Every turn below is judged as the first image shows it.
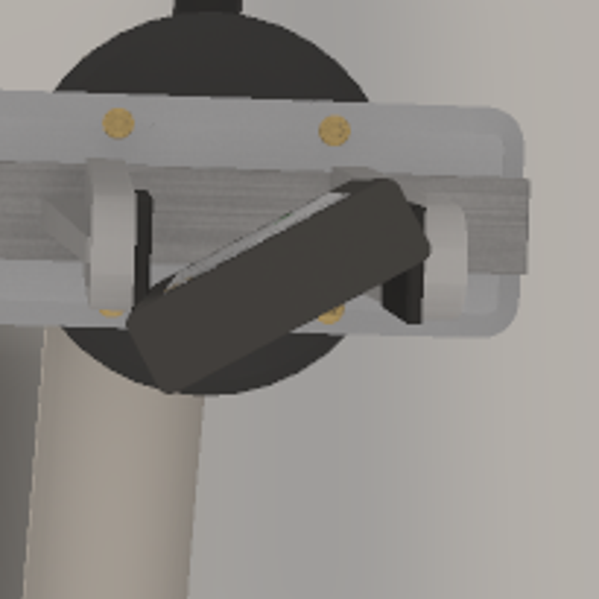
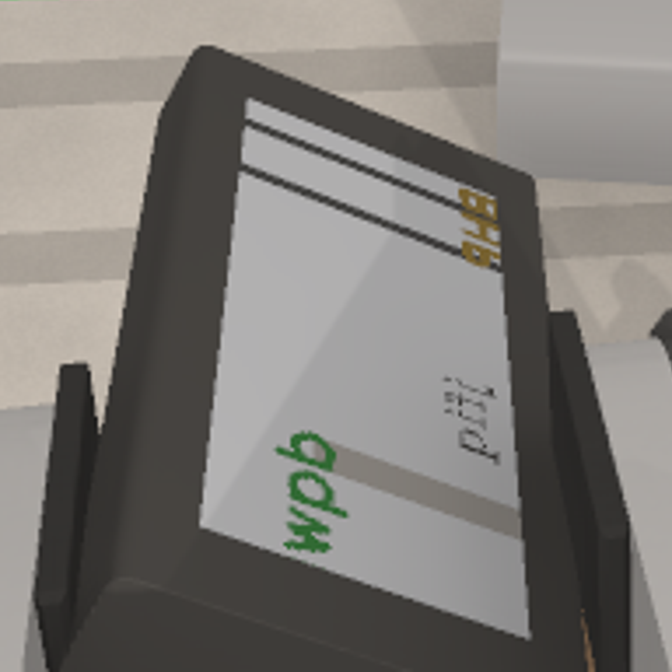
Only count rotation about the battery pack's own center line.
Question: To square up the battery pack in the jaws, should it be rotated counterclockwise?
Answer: No
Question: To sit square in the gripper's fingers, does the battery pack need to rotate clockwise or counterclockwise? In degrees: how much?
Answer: Clockwise, 30°
